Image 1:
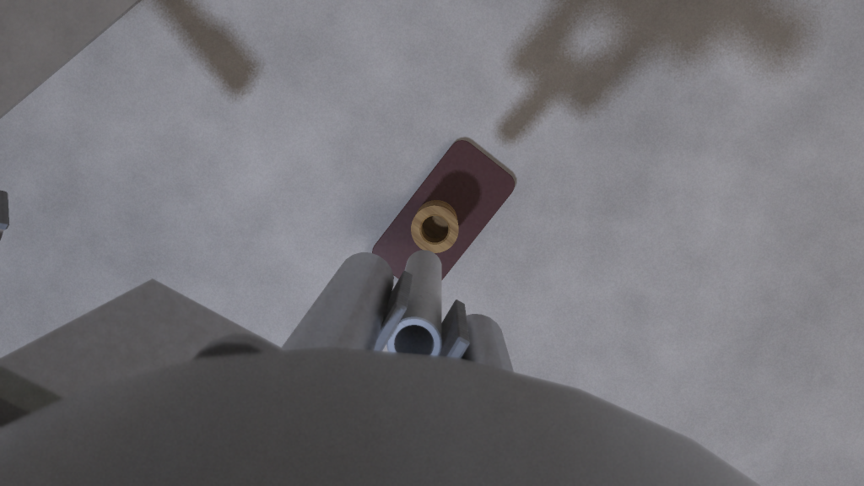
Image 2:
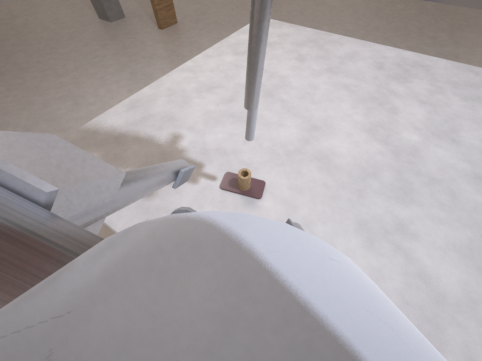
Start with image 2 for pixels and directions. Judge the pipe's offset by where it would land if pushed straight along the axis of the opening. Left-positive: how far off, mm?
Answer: -3.6 mm
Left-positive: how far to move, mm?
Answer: 3.6 mm
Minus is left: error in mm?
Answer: 3.6 mm
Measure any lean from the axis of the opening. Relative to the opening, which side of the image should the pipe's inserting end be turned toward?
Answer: Right
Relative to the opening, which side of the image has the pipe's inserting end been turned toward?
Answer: Left
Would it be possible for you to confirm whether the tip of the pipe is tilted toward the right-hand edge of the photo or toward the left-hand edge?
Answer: It is tilted toward the left-hand edge.
